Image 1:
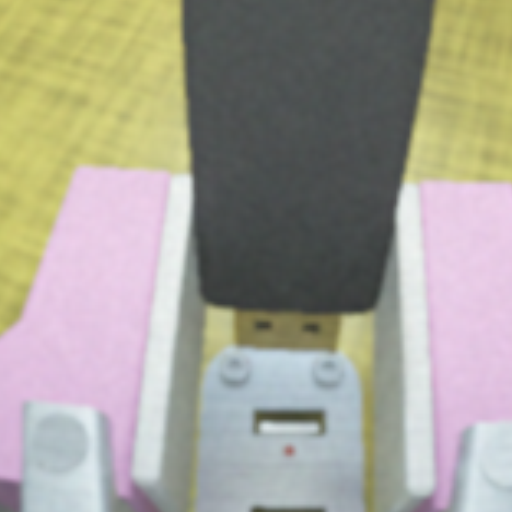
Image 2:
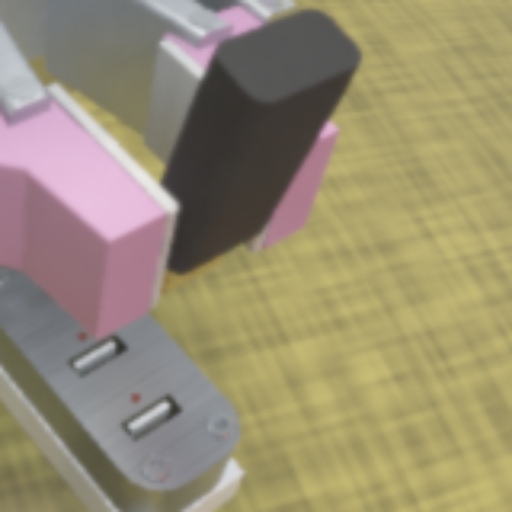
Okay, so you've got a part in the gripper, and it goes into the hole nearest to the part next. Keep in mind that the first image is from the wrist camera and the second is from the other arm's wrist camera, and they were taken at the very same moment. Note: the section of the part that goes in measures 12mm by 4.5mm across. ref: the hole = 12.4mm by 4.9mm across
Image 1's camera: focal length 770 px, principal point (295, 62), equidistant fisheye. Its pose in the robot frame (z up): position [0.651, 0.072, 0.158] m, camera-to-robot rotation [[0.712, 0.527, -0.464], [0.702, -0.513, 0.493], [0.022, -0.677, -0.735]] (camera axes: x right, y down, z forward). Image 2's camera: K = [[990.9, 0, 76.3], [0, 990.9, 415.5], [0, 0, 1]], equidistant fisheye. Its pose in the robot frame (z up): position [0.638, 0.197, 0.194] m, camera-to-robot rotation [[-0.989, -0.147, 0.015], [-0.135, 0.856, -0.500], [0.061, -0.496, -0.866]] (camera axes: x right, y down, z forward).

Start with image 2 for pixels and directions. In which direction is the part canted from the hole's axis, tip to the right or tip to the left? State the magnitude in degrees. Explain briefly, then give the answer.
Tip at (183, 268)
50 mm back along its center line: (285, 64)
If it were straight, that would be at (242, 16)
The difference has a component of 51.7 px to the right
At about 8.44 px/mm, that's 51.7 / 8.44 = 6.1 mm
Its top leans asin(6.1 / 50) = 7° that way, so its tip points to the left
=> 7° left
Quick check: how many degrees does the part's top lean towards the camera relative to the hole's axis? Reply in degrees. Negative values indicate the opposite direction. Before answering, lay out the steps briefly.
Tip at (183, 268)
50 mm back along its center line: (285, 64)
If it were straight, that would be at (242, 16)
The difference has a component of 30.8 px nearer to the camera
At about 4.9 px/mm, that's 30.8 / 4.9 = 6.3 mm
Its top leans asin(6.3 / 50) = 7° that way, so its tip points further from the camera
=> 7
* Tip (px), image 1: (286, 336)
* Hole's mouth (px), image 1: (289, 422)
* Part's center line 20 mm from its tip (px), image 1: (293, 228)
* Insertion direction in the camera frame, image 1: [-0.02, 0.68, 0.74]
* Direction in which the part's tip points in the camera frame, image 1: [-0.04, 0.79, 0.61]
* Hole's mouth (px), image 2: (151, 417)
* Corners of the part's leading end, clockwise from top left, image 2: (145, 273), (204, 242), (221, 263), (162, 296)
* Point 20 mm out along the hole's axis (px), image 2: (166, 361)
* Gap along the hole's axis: 43.8 mm
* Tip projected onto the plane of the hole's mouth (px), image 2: (149, 407)
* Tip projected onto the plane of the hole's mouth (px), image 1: (283, 432)
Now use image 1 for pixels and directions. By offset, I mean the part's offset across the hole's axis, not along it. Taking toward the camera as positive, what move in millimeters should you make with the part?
-1.9 mm
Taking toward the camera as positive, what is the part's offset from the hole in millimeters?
1.9 mm
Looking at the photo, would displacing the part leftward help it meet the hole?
No
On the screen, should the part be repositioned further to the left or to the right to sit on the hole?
It should be repositioned further to the right.
